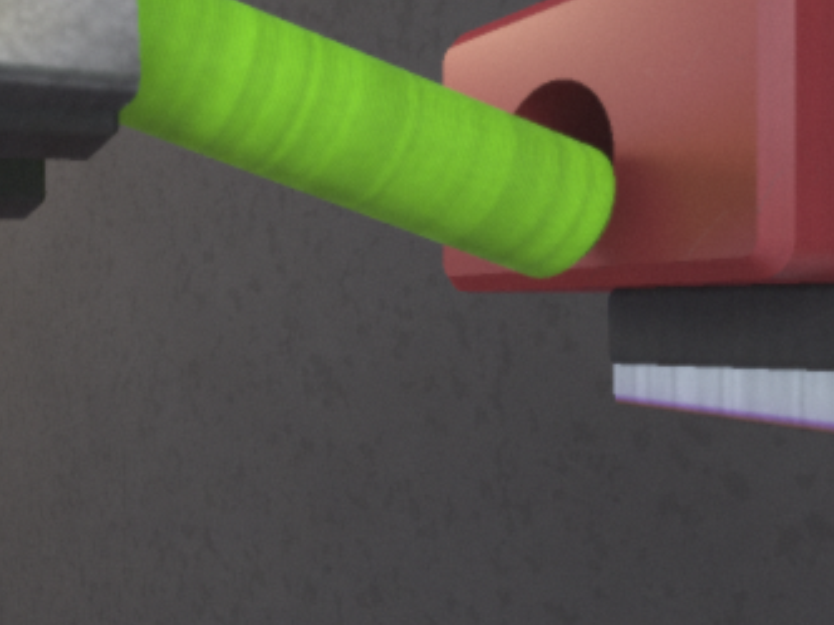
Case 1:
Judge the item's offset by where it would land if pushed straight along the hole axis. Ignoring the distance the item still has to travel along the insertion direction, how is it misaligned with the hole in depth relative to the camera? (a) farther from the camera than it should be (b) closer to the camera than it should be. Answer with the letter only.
b

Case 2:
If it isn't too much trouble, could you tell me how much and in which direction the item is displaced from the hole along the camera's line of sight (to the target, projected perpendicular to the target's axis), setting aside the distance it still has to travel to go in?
5.7 mm toward the camera

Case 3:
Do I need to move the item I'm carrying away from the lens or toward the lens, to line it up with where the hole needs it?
I need to move it away from the lens.

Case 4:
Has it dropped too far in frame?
Yes

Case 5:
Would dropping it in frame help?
No

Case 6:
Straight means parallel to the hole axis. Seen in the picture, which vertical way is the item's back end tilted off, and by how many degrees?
Up, 17.0°

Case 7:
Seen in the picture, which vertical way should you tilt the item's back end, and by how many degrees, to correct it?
Down, 17.0°
